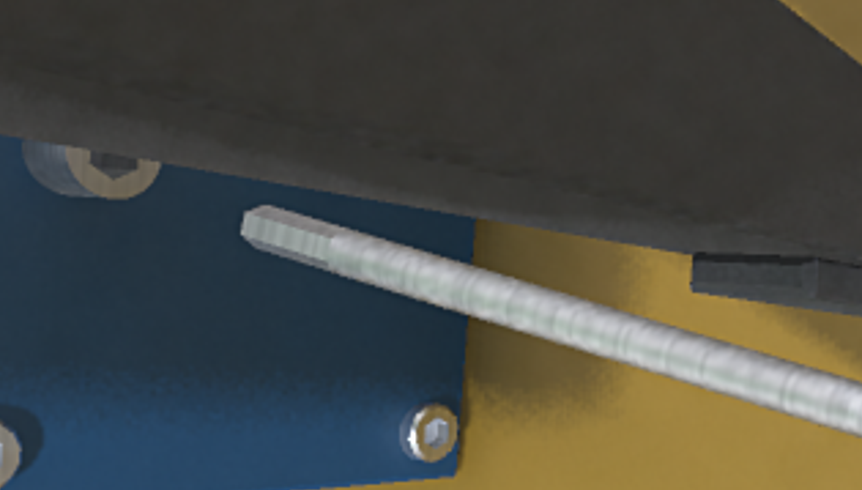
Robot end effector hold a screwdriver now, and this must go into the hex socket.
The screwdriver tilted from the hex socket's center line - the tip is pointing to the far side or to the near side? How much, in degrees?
Near side, 1°
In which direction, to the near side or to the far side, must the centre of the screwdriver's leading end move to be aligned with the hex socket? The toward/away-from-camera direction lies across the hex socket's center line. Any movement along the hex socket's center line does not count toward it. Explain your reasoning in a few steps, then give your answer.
Tip at (258, 225), hex socket at (114, 153)
Gap along the axis ≈ 9.2 mm
Pushed straight in, it lands at (183, 219)
Its miss has a component of 69.8 px to the far side
Scale that way ≈ 12.4 px/mm
Offset = 69.8 / 12.4 = 5.6 mm
Answer: Near side
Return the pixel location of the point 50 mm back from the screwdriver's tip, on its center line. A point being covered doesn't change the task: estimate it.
(761, 379)
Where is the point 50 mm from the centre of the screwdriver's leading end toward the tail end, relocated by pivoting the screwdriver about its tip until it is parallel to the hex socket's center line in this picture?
(764, 269)
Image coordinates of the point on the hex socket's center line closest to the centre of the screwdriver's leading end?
(192, 158)
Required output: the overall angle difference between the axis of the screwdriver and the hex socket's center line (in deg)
9°
